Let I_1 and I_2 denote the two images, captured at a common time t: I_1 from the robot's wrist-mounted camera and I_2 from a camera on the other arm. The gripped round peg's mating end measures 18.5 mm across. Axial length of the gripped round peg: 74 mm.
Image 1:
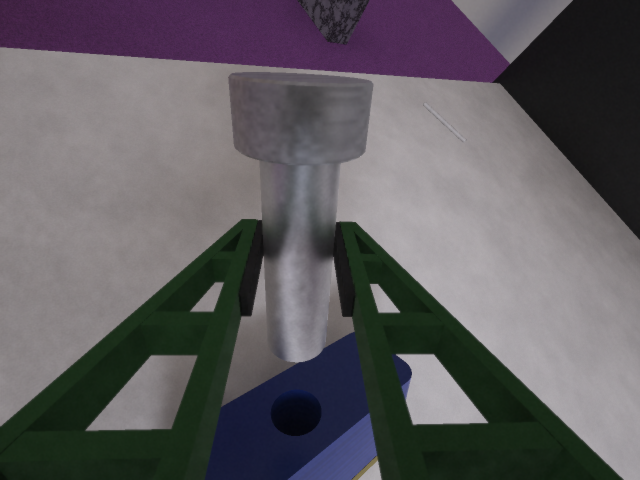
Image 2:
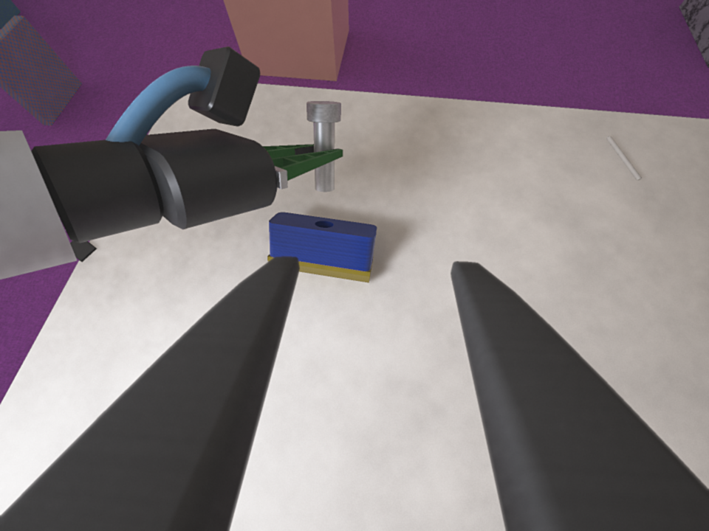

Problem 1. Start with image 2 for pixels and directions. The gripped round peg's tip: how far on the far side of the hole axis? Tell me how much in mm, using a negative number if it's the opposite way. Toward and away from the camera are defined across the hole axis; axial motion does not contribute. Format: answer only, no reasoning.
-0.7
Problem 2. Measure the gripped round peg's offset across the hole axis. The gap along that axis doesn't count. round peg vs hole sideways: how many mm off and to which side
1.4 mm, left
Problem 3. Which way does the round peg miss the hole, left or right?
left
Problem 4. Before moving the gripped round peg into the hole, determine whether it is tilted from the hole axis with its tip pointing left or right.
right
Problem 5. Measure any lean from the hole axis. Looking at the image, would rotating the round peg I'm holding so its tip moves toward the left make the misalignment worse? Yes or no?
No
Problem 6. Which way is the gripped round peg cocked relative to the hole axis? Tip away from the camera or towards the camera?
away
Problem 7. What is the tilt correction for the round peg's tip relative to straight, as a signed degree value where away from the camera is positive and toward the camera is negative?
-3°
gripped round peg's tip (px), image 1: (296, 338)
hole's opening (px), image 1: (296, 411)
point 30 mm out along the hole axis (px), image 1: (297, 349)
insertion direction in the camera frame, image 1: [-0.05, 0.90, 0.43]
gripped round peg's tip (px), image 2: (324, 188)
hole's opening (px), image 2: (324, 224)
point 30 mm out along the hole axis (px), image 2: (325, 195)
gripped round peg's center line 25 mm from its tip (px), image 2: (324, 162)
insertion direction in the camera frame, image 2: [-0.09, 0.88, 0.46]
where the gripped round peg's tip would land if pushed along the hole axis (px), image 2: (322, 224)
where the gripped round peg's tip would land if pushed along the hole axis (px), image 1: (295, 414)
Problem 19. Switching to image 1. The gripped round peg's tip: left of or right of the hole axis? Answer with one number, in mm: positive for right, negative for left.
-0.4
